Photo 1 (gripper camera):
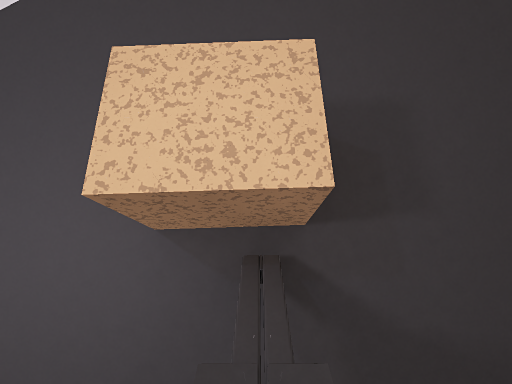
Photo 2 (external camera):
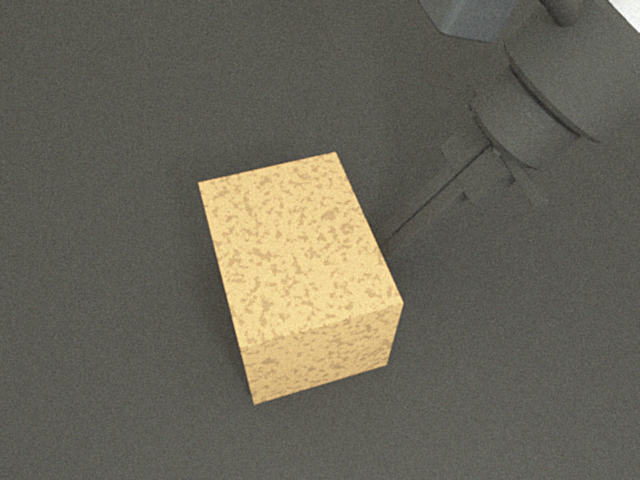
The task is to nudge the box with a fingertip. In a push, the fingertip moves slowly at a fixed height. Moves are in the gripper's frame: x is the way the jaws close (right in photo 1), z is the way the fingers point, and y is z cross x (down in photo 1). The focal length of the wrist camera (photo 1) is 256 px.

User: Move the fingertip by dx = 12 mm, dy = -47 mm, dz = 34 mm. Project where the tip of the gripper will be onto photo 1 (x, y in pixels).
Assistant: (277, 174)

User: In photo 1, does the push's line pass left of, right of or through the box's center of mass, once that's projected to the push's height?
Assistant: Right of it

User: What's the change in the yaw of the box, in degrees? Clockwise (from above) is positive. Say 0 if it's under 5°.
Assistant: -27

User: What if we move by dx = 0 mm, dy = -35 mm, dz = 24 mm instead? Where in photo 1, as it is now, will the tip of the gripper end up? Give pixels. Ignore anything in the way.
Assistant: (260, 194)

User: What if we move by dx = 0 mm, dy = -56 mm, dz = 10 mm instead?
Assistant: (259, 169)
